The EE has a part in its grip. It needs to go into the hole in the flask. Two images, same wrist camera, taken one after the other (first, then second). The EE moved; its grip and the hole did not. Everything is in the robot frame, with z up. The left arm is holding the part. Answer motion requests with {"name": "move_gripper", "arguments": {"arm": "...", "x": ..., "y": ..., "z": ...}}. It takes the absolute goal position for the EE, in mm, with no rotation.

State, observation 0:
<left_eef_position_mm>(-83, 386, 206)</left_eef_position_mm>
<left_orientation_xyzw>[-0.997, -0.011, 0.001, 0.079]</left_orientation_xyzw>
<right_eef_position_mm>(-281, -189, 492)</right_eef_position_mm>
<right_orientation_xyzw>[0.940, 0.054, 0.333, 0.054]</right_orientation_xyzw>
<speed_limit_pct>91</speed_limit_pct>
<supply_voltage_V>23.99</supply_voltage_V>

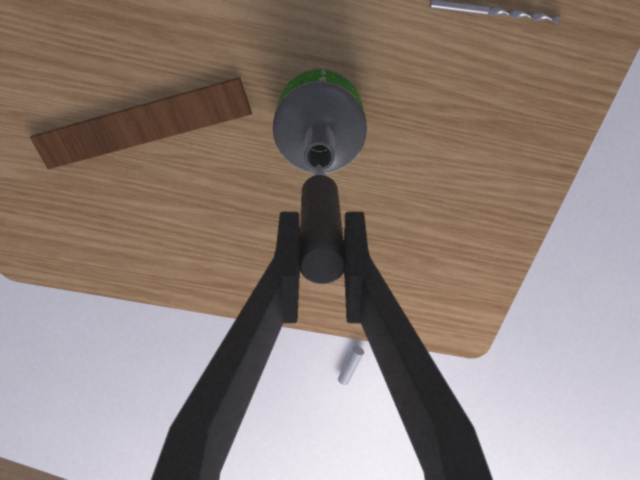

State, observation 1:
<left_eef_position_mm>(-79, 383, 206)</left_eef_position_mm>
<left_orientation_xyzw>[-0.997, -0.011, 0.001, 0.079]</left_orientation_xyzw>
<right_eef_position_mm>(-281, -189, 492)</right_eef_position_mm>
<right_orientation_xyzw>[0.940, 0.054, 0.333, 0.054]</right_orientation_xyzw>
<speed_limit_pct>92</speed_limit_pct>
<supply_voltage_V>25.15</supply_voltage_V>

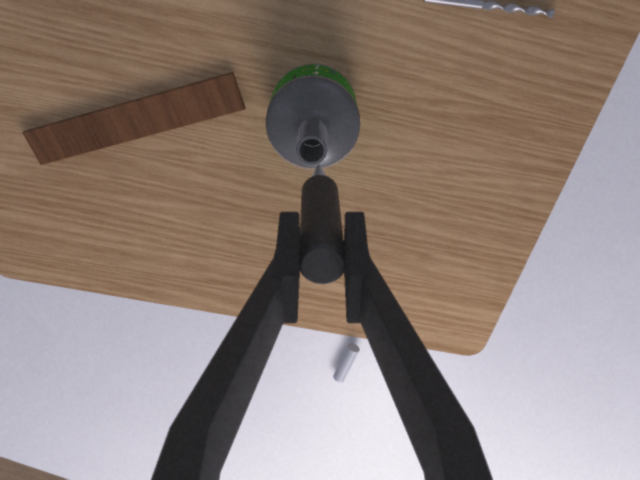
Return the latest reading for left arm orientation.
[-0.997, -0.011, 0.001, 0.079]
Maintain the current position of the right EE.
{"name": "move_gripper", "arguments": {"arm": "right", "x": -281, "y": -189, "z": 492}}
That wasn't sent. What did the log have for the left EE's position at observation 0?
(-83, 386, 206)
